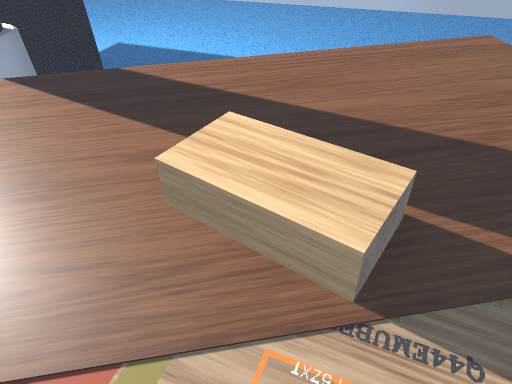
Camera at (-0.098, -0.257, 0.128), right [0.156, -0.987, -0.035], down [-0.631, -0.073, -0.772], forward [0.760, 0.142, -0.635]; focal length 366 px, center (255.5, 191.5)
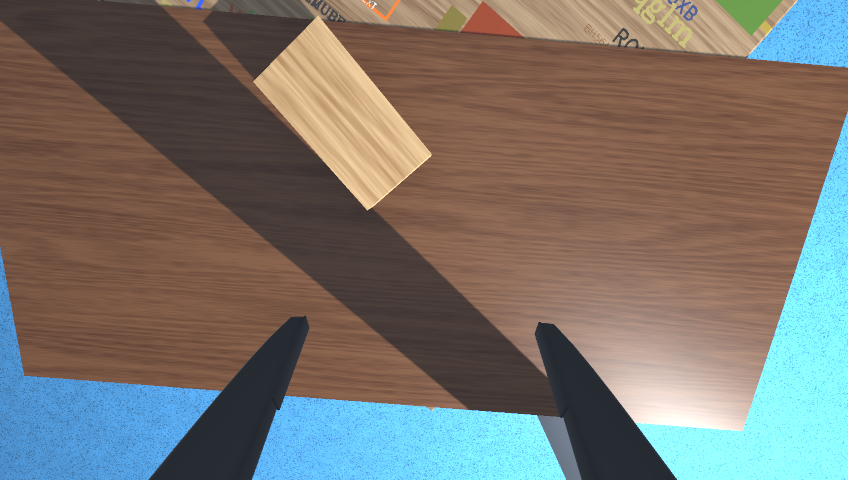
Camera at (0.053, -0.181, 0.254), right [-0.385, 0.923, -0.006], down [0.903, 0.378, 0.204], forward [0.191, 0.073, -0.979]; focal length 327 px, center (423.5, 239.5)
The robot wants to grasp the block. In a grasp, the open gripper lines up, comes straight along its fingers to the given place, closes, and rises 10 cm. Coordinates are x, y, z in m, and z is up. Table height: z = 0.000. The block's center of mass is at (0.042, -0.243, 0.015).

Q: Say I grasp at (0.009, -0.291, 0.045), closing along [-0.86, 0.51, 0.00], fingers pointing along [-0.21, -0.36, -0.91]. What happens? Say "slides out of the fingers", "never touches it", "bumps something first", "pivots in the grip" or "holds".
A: never touches it
